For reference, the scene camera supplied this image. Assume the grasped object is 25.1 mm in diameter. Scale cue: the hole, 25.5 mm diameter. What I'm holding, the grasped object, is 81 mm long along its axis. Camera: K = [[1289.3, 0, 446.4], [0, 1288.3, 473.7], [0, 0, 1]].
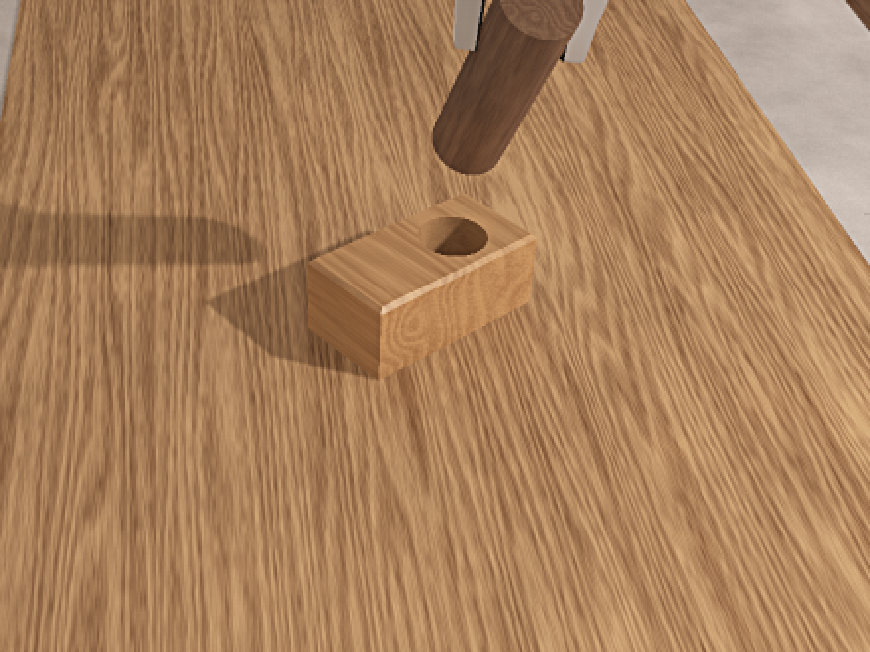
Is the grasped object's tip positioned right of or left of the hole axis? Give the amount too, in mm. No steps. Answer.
Right, 2 mm

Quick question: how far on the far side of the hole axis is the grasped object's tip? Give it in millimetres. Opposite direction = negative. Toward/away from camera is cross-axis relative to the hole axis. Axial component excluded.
0

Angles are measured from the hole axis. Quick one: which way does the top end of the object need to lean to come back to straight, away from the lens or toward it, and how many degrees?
Away from the lens, 31°

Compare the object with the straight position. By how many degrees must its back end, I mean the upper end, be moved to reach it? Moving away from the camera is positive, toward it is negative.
+31°

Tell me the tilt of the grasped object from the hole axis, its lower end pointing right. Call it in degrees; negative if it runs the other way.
-13

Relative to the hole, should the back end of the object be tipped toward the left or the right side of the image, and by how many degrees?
Toward the left side, 13 degrees

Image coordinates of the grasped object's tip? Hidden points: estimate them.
x=467, y=141

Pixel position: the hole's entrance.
x=453, y=236

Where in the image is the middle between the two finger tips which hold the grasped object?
x=518, y=53

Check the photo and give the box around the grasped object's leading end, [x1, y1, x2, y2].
[431, 108, 502, 174]

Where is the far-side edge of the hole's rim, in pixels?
x=454, y=217

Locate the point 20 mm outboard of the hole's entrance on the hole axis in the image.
x=456, y=187

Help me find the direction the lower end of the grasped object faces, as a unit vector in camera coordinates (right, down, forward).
[-0.24, 0.25, 0.94]

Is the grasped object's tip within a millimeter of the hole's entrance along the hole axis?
No

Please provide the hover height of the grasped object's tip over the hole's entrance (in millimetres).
38 mm

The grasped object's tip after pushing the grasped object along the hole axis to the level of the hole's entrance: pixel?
x=459, y=236

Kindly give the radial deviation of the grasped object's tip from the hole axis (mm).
3 mm
